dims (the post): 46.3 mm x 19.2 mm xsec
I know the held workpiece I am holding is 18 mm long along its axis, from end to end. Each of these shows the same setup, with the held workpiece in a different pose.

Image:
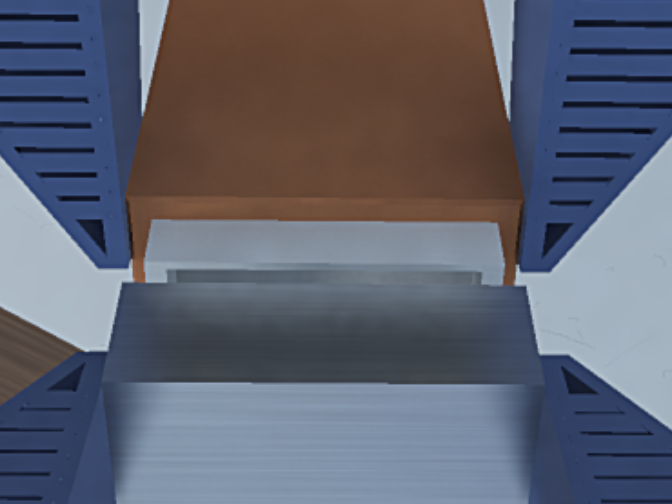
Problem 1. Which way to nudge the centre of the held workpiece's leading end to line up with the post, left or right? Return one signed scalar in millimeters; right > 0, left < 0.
0.0

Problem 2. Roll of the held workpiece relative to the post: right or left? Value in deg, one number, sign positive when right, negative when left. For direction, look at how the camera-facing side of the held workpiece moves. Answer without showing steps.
0.0

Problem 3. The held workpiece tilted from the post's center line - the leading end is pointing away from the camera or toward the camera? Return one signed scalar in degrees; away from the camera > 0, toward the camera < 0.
0.0

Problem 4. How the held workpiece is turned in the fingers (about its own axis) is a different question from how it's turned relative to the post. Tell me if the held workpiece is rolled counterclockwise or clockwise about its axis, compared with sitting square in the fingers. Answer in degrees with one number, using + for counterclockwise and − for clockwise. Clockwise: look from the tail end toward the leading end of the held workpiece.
0.0

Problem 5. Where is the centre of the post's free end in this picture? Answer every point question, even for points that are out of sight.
(324, 319)

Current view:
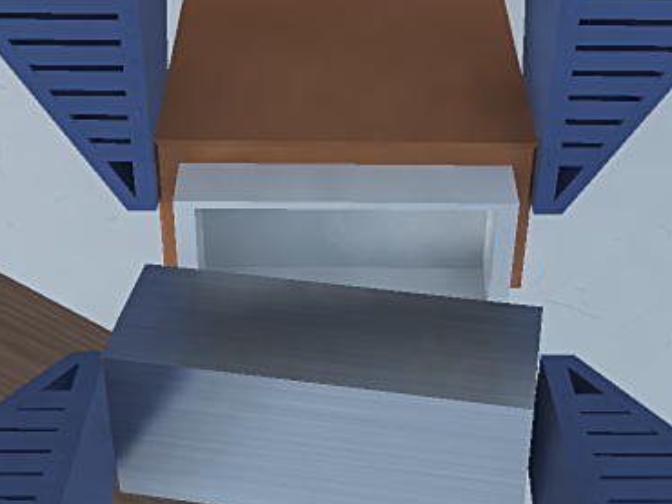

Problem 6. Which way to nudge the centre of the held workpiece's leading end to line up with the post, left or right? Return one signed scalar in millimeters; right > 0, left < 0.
0.7

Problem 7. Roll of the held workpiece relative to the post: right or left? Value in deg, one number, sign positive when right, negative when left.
-1.6

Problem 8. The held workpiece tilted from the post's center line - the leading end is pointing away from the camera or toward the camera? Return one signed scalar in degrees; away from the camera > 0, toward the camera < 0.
0.0

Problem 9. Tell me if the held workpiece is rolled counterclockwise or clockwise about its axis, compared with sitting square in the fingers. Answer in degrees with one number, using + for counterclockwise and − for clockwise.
1.6

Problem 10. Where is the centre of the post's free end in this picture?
(345, 258)

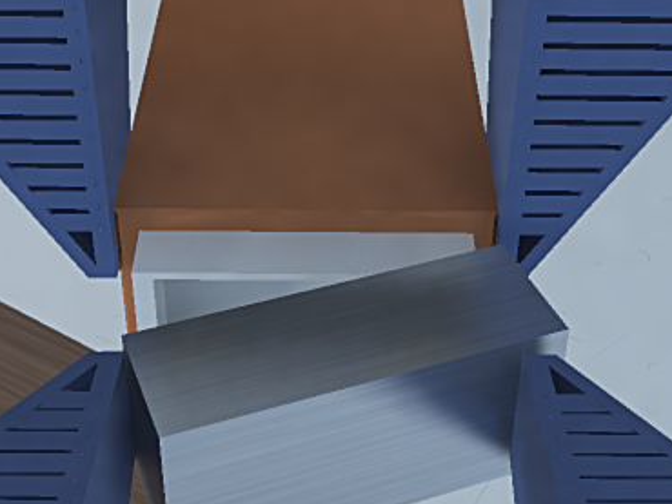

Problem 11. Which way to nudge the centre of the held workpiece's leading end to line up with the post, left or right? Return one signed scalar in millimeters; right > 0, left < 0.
-1.9

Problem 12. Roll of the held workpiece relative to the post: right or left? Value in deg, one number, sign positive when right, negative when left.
0.0

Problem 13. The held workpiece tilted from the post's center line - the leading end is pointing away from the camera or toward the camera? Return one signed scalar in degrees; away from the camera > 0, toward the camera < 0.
1.1

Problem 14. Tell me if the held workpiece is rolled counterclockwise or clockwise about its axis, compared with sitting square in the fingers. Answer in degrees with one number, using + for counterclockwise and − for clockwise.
0.2

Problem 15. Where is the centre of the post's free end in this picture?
(305, 327)
